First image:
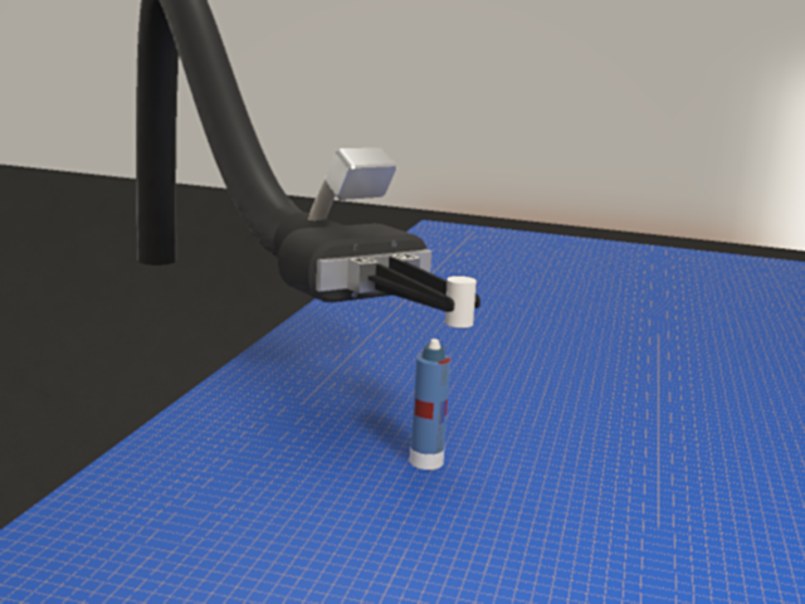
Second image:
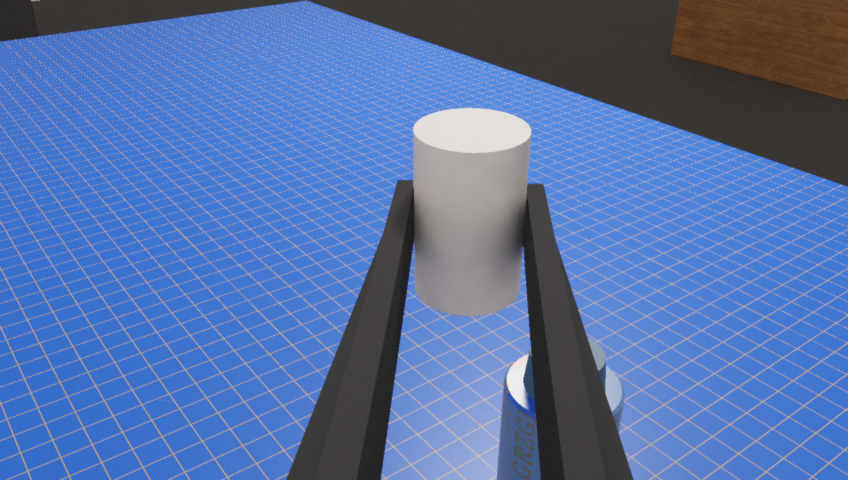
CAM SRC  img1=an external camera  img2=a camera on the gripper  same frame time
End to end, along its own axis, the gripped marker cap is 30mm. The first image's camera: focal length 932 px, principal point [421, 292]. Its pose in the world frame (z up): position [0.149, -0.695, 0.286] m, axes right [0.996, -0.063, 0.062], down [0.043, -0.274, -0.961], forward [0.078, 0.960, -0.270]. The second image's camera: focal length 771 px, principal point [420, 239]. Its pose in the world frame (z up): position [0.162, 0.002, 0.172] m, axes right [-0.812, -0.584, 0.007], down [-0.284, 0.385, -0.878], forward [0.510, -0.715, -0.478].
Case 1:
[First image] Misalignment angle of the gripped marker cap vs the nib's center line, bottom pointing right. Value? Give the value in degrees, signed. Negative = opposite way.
1
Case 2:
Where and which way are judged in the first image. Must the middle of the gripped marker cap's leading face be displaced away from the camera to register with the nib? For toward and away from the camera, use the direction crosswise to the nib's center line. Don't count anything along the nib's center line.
no
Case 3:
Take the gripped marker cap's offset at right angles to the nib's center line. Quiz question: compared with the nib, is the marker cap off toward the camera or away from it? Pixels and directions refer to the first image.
Away from it
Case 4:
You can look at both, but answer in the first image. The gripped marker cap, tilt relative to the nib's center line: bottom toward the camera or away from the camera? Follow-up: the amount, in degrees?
toward, 1°
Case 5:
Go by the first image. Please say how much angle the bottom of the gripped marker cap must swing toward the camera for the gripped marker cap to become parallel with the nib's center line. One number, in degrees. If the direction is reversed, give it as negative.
-1
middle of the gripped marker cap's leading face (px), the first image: [458, 323]
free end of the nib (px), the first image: [434, 340]
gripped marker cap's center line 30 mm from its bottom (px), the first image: [461, 280]
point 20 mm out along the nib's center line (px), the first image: [436, 311]
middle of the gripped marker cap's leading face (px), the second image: [466, 286]
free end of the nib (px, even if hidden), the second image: [570, 332]
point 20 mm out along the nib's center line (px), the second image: [581, 237]
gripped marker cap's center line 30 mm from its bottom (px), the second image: [471, 131]
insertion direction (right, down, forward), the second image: [-0.01, 0.88, 0.48]
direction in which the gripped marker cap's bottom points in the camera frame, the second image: [0.00, 0.87, 0.50]
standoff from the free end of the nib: 9.0 mm
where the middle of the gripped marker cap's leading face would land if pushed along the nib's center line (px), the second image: [465, 327]
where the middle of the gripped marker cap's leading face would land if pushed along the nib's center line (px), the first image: [457, 336]
